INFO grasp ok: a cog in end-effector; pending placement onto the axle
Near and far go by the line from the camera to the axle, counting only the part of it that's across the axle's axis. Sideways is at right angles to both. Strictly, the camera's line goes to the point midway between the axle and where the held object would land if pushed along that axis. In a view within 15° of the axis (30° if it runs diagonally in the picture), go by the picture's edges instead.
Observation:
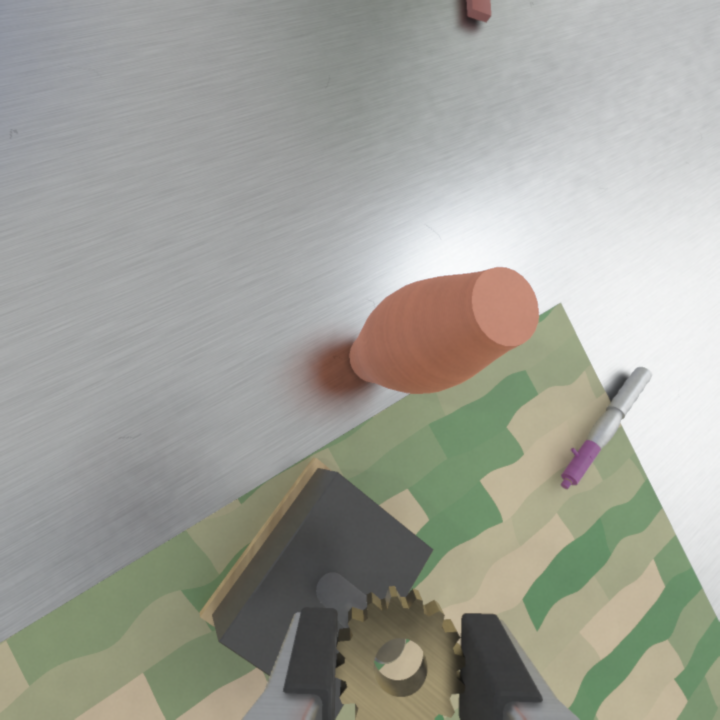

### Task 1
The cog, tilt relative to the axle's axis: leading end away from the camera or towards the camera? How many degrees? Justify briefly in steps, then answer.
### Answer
Leading end at [397, 652]
10 mm back along its center line: [401, 672]
If it were straight, that would be at [418, 671]
The difference has a component of 11.2 px towards the camera
At about 4.17 px/mm, that's 11.2 / 4.17 = 2.7 mm
Its back end leans asin(2.7 / 10) = 16° that way, so its leading end points away from the camera
=> 16 degrees away
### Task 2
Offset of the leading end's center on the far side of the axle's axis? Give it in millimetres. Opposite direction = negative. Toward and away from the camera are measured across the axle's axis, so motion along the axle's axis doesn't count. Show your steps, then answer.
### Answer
Leading end at [397, 652], axle at [388, 642]
Gap along the axis ≈ 5.5 mm
Pushed straight on, it lands at [387, 643]
Its miss has a component of 0.4 px towards the camera
Scale that way ≈ 3.69 px/mm
Offset = 0.4 / 3.69 = 0.1 mm
=> -0.1
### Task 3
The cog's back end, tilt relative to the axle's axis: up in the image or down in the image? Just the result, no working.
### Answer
down
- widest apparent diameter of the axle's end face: 41 px
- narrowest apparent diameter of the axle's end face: 32 px
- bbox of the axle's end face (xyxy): [371, 622, 405, 662]
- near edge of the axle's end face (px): [376, 630]
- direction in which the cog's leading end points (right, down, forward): [0.00, 0.16, 0.99]
